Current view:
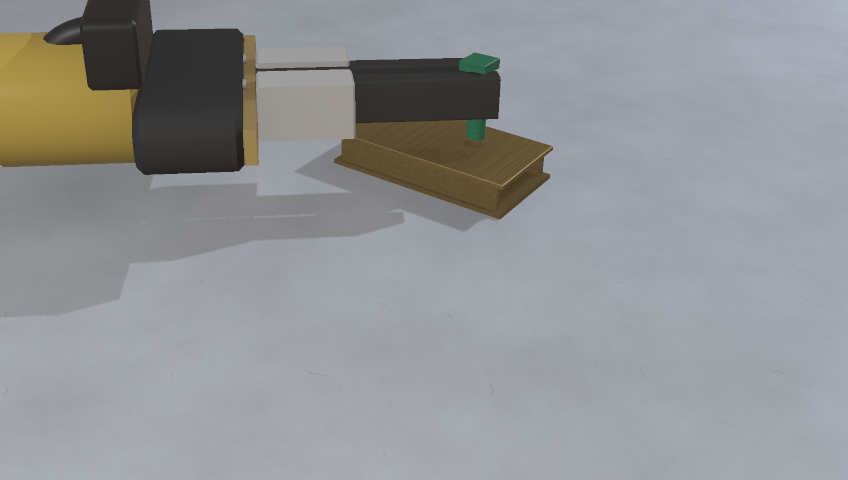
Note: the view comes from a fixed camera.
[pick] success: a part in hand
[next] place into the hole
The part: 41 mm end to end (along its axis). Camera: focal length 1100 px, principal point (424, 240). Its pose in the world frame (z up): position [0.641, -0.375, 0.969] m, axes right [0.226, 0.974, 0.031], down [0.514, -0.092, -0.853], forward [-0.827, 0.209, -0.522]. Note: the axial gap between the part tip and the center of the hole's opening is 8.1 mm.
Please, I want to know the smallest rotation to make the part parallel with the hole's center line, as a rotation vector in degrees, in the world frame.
[0, 2, 0]

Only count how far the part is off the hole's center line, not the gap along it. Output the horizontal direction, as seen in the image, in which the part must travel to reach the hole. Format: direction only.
left

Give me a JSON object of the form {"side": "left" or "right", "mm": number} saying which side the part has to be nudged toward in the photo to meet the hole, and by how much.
{"side": "left", "mm": 1.3}

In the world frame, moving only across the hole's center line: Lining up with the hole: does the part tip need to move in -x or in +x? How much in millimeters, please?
-x, 8.4 mm

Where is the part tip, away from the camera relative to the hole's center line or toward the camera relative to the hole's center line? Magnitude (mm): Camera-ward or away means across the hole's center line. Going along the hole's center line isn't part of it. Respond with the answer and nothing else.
Toward, 8.3 mm

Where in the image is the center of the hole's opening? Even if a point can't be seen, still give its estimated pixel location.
(472, 143)

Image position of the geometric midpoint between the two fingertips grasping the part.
(493, 87)

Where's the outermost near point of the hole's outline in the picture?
(472, 147)

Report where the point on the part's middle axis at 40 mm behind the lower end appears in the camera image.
(479, 60)

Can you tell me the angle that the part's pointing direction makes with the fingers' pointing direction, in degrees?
90 degrees

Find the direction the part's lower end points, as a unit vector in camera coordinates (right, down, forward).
[-0.03, 0.87, 0.48]

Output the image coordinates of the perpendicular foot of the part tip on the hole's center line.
(473, 129)

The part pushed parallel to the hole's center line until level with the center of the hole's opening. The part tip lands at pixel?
(474, 151)

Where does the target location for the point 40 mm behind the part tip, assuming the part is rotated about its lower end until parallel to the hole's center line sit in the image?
(480, 61)
